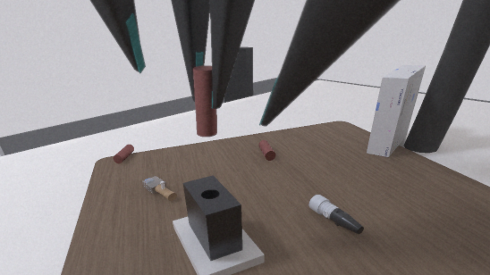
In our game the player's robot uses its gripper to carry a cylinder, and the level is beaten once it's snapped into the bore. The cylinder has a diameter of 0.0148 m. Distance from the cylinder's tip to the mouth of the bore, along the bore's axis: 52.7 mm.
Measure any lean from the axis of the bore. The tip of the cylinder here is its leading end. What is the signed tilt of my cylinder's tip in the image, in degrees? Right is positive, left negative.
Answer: -3°
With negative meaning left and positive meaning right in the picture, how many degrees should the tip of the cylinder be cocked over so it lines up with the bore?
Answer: 3°
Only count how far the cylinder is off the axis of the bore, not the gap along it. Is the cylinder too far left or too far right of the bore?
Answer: right
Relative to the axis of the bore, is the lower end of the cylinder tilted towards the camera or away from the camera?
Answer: Away
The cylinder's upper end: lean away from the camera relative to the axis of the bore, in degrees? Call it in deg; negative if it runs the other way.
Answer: -4
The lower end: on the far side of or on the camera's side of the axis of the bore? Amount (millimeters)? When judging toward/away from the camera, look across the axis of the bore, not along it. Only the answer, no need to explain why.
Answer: Camera's side, 2.2 mm
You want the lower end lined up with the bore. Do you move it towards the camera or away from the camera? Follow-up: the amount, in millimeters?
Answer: Away, 2.2 mm
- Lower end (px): (206,133)
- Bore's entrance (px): (210,194)
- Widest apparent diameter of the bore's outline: 19 px
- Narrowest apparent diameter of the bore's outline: 10 px
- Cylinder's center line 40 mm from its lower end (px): (205,74)
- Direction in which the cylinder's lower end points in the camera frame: [0.03, 0.82, 0.57]
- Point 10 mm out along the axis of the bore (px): (209,183)
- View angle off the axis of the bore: 59°
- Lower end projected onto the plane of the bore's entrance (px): (212,195)
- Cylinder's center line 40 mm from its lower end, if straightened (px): (201,73)
